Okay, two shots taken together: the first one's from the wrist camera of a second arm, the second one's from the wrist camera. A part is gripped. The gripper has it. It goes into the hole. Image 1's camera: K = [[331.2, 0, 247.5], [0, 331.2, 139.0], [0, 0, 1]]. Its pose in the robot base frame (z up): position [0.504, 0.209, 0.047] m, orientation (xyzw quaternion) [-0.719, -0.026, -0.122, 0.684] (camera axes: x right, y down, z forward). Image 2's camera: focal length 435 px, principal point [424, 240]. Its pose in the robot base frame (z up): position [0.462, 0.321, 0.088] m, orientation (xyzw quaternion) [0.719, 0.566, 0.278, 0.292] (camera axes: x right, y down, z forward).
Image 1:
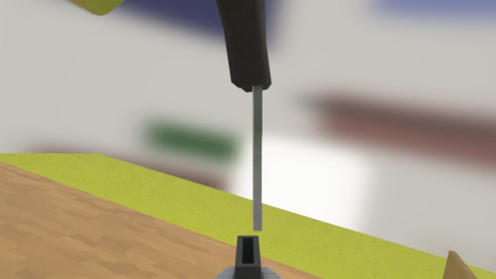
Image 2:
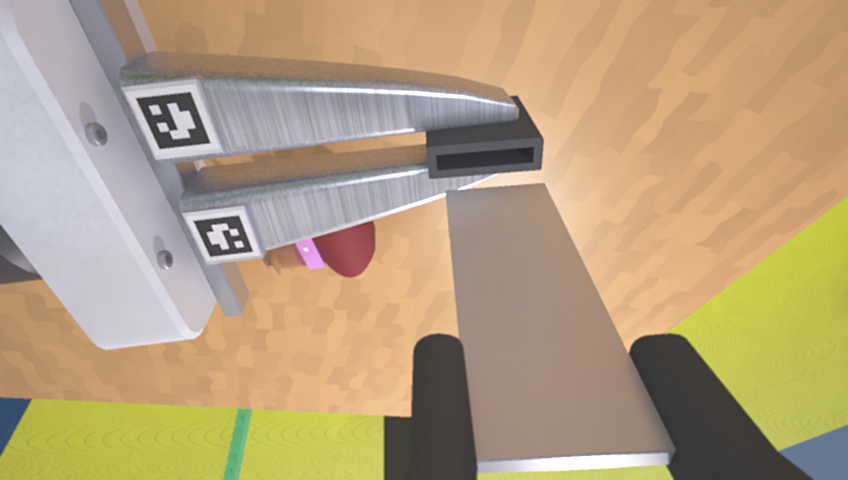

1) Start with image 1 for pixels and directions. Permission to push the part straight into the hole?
Not yet. Shift the part 3.2 mm left and 0.8 mm closer to the camera. Then slide it straight in.
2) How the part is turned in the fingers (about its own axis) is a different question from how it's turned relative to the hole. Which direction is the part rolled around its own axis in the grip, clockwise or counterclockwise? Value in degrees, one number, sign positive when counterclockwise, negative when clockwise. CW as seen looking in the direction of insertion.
+5
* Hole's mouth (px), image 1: [247, 249]
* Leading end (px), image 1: [256, 220]
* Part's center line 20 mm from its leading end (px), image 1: [256, 166]
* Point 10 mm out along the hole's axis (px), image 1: [247, 222]
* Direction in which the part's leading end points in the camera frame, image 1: [0.00, 1.00, 0.08]
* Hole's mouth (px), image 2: [484, 158]
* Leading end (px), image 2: [494, 191]
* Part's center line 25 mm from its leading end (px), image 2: [513, 259]
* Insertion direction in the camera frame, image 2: [-0.01, -0.58, 0.81]
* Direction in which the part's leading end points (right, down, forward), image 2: [-0.01, -0.58, 0.81]
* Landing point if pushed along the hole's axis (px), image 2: [488, 170]
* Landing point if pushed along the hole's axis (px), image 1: [256, 248]
